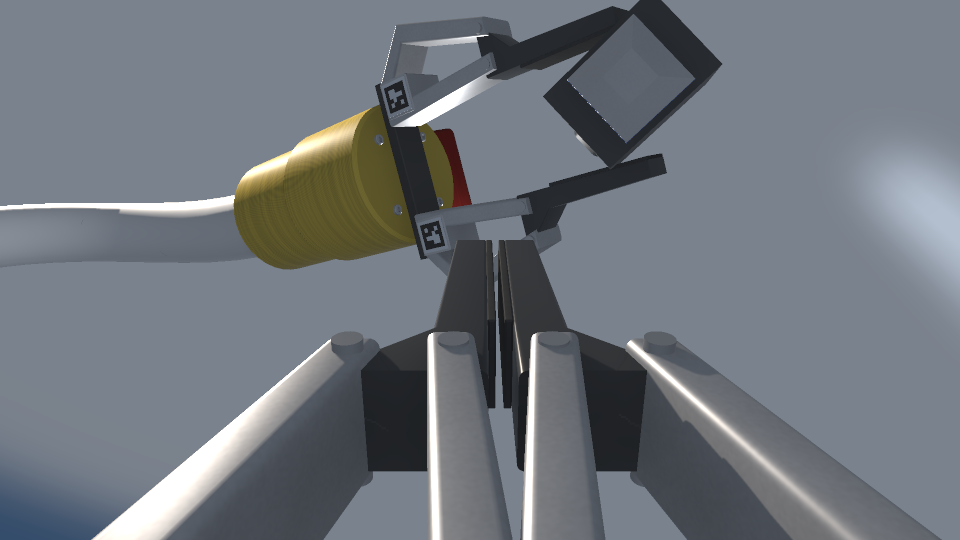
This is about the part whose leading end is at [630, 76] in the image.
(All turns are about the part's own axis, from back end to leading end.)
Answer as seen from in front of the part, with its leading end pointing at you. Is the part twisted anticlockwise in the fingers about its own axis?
Yes
